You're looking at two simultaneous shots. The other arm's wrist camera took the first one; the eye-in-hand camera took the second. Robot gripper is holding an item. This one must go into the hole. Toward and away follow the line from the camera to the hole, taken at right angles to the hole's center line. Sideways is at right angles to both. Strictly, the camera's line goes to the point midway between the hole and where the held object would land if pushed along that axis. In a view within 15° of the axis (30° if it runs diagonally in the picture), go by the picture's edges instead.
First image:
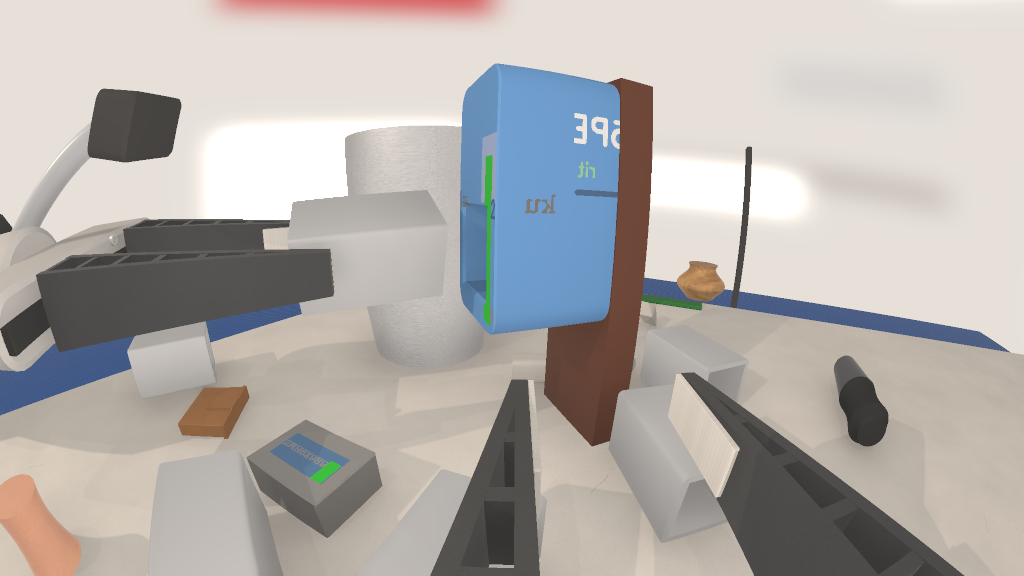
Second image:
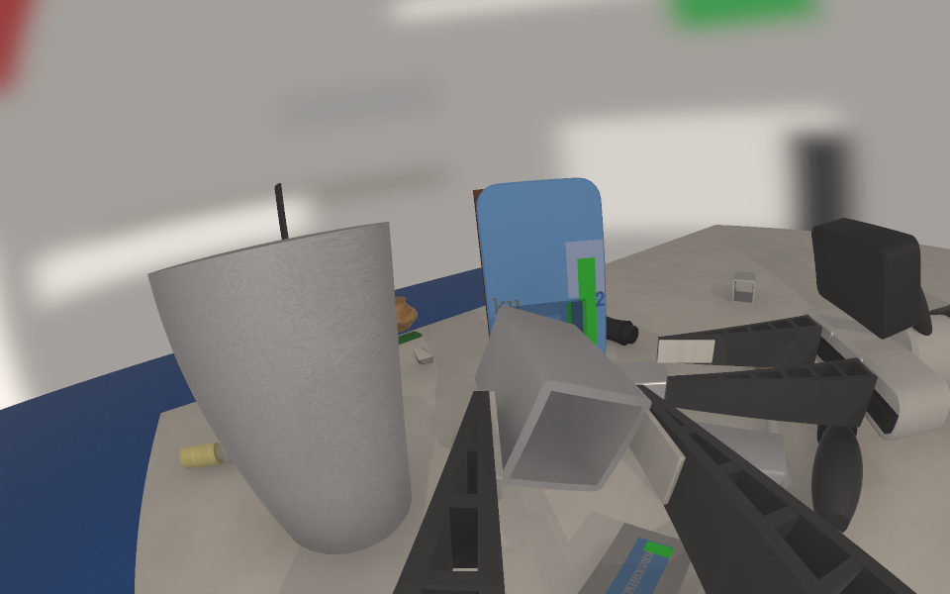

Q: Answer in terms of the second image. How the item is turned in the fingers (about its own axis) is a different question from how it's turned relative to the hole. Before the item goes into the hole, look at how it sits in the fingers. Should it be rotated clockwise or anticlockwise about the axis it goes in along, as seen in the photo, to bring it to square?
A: It should be rotated anticlockwise.

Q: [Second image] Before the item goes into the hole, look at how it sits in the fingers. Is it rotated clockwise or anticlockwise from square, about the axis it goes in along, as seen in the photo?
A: It's rotated clockwise from square.

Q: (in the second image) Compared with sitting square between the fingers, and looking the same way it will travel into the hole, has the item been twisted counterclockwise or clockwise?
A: clockwise

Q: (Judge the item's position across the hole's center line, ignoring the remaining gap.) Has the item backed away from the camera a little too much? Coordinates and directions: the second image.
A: No

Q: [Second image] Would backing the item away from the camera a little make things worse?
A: No

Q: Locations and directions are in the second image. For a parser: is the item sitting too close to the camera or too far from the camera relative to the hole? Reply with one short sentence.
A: It is too close to the camera.

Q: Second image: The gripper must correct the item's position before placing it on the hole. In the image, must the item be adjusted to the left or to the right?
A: To the right

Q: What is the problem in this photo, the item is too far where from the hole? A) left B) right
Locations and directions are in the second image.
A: A

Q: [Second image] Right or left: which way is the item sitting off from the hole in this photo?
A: left

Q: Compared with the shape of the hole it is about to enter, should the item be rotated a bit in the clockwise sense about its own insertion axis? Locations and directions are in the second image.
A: No

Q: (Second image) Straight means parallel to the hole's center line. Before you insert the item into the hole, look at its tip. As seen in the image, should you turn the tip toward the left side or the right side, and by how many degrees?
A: The right side, 5 degrees

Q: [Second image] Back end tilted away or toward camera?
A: away

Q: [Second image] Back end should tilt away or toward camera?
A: toward
